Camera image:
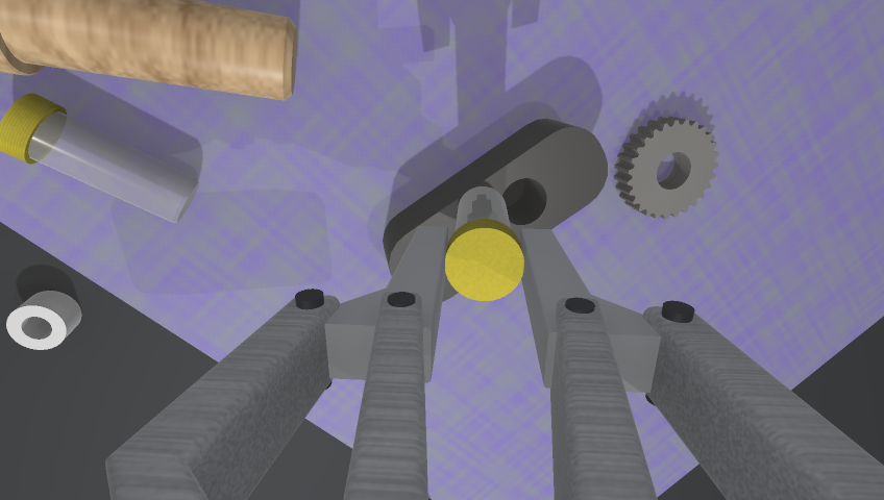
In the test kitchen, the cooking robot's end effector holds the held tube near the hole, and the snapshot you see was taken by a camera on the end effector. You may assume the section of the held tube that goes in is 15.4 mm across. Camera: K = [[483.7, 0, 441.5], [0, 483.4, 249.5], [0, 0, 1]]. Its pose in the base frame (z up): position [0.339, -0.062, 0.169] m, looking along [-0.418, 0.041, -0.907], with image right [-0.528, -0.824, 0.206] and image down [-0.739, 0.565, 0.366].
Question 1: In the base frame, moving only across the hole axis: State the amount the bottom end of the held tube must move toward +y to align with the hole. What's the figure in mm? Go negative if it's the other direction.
-13
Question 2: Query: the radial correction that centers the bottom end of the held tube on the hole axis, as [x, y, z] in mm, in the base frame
[-8.0, -13.2, 0.0]
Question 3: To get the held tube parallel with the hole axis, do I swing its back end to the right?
Yes
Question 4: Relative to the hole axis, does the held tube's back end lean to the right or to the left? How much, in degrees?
Left, 15.6°
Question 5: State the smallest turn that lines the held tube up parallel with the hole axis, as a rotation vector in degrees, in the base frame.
[13, -9, 0]
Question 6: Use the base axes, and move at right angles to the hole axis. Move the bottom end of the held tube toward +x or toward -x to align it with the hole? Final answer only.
-x
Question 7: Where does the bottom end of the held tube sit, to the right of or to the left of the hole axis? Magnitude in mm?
Left, 15 mm
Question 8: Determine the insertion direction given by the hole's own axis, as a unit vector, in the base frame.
[0.00, 0.00, -1.00]
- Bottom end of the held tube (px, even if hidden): (482, 209)
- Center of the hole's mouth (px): (523, 202)
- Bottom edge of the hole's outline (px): (522, 225)
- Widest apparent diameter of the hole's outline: 49 px
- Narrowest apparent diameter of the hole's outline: 43 px
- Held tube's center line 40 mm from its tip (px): (483, 255)
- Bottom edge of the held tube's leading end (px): (481, 229)
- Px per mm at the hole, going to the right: 2.8
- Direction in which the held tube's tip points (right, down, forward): [0.07, -0.36, 0.93]
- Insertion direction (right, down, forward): [-0.21, -0.37, 0.91]
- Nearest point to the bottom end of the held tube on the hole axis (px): (527, 204)
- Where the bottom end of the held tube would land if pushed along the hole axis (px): (479, 206)
